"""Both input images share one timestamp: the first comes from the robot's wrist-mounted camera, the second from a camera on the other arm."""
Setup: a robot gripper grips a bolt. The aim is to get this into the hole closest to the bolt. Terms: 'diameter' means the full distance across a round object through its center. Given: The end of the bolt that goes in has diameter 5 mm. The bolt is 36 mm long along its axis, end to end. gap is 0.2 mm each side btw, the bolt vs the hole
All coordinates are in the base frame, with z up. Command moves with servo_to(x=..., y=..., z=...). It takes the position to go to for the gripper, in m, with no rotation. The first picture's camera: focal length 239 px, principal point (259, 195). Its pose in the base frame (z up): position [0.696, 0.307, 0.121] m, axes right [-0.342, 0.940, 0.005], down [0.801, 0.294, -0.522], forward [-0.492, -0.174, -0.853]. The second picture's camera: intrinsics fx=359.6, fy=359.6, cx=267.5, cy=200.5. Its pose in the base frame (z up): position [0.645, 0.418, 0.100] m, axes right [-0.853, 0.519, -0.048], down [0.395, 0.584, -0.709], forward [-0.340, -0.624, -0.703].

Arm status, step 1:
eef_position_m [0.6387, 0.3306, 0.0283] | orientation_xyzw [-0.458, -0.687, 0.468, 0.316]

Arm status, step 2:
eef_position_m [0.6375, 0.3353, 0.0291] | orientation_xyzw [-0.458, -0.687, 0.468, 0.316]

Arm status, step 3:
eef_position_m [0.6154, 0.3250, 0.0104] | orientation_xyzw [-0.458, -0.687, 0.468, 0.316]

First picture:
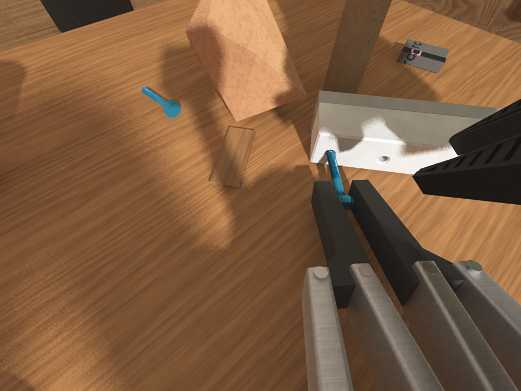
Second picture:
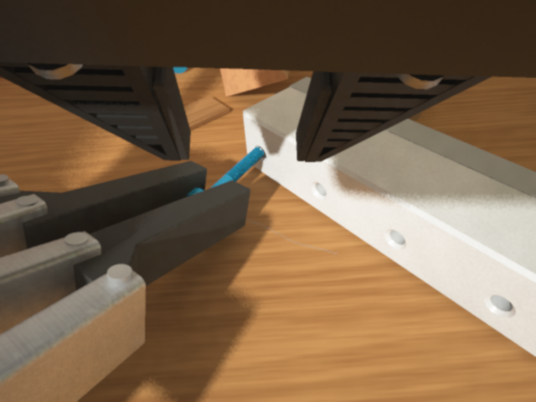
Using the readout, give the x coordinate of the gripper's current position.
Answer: 0.6154
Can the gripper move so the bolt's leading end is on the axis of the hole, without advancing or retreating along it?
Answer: servo_to(x=0.6154, y=0.3249, z=0.0090)
